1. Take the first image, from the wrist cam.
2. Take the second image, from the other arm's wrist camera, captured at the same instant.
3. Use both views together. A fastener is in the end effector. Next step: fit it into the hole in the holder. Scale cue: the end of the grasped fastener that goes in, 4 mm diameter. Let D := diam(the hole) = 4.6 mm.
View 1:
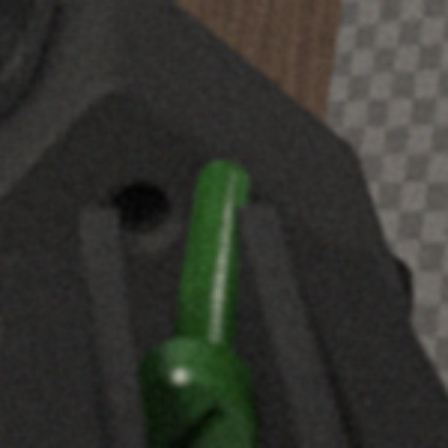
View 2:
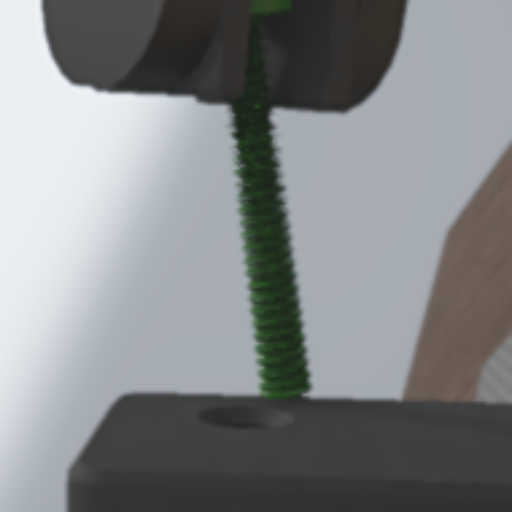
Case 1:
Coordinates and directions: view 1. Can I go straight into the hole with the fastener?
Not yet. Swing the fastener's back end 8° to the right and 4° further from the camera, pivoting on its tip. Move the fastener 6.5 mm to the left and 2.5 mm further from the camera. Then slide it straight in.
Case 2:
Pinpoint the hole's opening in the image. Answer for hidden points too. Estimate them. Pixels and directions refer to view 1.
(142, 215)
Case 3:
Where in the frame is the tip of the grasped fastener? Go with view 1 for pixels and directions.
(224, 184)
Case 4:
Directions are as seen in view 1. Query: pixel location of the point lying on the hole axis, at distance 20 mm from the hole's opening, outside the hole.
(148, 385)
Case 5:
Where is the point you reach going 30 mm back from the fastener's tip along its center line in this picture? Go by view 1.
(191, 430)
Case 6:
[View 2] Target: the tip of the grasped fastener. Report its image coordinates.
(286, 392)
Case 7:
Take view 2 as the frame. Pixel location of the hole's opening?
(244, 416)
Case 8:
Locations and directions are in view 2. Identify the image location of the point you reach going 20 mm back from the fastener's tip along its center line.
(251, 114)
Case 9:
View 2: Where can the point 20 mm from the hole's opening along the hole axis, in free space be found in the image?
(249, 117)
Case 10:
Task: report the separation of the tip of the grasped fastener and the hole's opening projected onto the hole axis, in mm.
0.4 mm
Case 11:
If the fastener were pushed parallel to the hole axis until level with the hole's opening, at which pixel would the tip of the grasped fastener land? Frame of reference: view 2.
(286, 397)
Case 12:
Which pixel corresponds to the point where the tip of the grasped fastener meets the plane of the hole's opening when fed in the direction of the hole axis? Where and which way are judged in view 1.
(223, 181)
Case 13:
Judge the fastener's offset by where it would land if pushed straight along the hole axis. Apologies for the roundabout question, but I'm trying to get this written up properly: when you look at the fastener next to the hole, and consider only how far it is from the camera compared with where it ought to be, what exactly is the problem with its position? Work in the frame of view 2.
It's too far from the camera
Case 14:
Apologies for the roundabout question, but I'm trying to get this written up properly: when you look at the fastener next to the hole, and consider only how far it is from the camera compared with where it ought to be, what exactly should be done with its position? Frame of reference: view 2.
Move it closer to the camera
